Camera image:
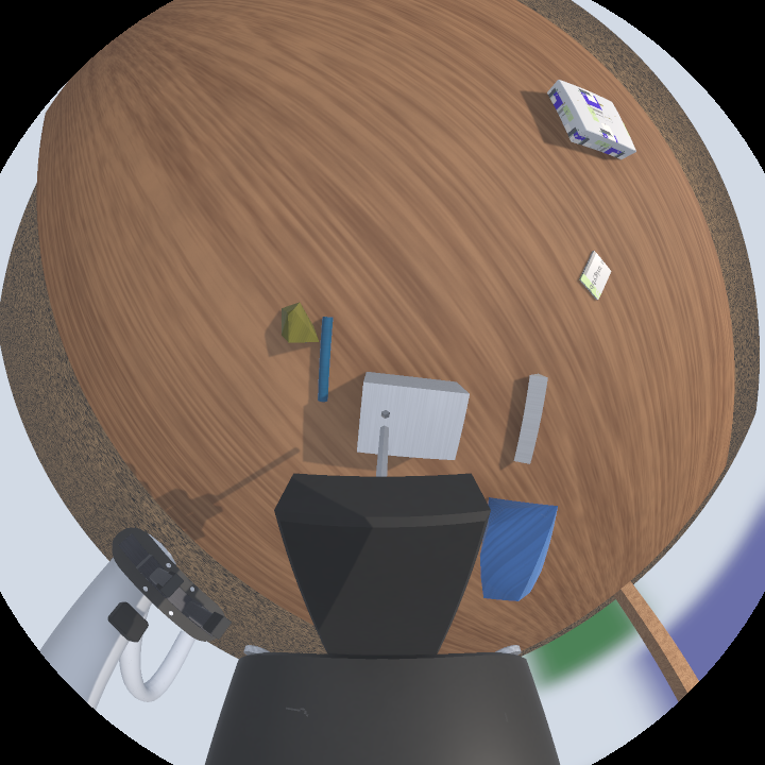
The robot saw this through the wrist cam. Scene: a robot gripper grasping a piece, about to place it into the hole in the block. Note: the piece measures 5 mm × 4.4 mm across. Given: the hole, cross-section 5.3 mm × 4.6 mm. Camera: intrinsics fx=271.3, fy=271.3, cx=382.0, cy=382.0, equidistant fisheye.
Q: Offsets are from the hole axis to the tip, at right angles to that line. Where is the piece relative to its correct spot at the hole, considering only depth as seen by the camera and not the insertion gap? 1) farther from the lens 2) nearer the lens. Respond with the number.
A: 1
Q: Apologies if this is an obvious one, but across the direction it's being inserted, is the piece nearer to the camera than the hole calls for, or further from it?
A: further
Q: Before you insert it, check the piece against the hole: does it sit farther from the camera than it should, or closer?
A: Farther
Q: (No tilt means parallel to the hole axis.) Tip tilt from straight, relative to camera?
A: 10° toward the camera.
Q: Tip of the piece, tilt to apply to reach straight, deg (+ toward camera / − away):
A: -10°
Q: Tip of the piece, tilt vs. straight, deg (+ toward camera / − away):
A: 10°
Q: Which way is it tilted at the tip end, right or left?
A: right
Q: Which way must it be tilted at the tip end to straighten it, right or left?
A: left
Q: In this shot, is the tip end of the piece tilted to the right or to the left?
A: It's tilted to the right.
